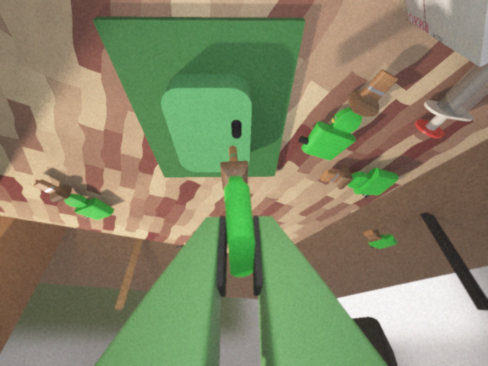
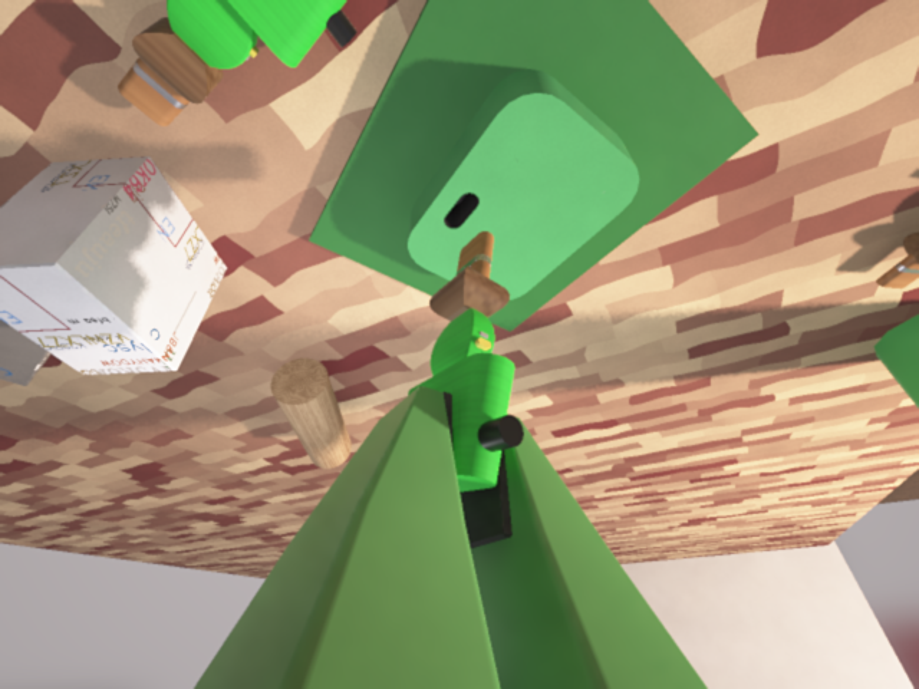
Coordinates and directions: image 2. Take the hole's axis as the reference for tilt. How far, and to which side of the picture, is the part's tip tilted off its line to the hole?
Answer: 9° to the right
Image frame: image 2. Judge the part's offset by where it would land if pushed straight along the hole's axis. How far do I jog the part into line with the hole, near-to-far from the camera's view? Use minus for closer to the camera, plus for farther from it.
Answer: +1.6 mm
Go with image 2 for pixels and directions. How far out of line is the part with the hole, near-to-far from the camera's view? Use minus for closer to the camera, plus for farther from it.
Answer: -1.6 mm
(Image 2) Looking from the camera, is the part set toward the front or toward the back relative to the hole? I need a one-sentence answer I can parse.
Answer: It is set toward the front.
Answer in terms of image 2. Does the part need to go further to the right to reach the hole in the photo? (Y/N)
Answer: N
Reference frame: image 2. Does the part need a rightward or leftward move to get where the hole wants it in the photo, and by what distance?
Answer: Leftward, 4.2 mm
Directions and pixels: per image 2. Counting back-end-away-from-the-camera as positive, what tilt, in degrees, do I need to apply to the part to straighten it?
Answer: -5 degrees
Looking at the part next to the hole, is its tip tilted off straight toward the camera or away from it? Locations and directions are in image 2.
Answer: Its tip is tilted off toward the camera.
